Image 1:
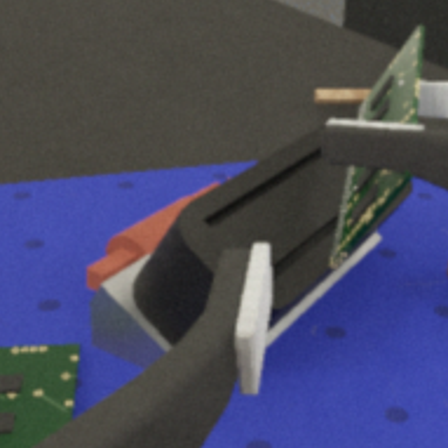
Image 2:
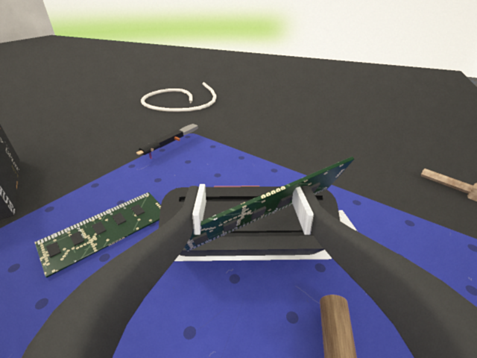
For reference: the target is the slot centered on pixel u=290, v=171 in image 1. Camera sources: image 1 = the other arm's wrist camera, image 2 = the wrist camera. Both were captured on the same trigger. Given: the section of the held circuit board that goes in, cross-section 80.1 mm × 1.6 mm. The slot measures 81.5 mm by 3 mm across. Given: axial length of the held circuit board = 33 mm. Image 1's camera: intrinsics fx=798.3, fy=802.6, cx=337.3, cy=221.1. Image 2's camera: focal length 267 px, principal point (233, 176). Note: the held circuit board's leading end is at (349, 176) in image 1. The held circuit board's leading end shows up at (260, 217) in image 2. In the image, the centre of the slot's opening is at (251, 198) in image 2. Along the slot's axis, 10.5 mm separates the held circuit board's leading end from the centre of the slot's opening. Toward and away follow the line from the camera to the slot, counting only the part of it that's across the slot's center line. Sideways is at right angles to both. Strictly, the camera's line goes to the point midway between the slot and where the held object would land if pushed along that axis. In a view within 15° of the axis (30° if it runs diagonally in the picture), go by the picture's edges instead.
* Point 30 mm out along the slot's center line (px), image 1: (347, 97)
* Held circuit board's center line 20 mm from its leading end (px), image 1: (388, 125)
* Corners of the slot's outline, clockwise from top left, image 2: (180, 196), (321, 195), (322, 200), (179, 201)
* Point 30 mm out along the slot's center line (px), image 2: (255, 178)
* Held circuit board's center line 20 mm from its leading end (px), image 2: (266, 204)
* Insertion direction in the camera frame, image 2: [-0.01, 0.39, 0.92]
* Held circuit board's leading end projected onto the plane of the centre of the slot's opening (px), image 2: (259, 221)
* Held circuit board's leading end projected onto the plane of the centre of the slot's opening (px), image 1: (329, 199)
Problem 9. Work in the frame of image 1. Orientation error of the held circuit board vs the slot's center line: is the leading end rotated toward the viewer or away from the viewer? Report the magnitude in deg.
1 degree toward
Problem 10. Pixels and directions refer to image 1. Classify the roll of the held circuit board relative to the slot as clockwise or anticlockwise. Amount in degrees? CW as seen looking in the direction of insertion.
24 degrees anticlockwise
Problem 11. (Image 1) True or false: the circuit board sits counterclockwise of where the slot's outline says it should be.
True.
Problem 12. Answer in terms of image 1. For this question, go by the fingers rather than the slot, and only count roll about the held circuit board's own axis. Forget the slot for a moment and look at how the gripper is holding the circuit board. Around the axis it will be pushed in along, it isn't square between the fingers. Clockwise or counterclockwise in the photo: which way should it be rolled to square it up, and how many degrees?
clockwise, 25 degrees
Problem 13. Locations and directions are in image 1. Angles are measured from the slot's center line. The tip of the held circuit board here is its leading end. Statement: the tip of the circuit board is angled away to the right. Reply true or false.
true
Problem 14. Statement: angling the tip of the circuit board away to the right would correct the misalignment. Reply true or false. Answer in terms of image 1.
false
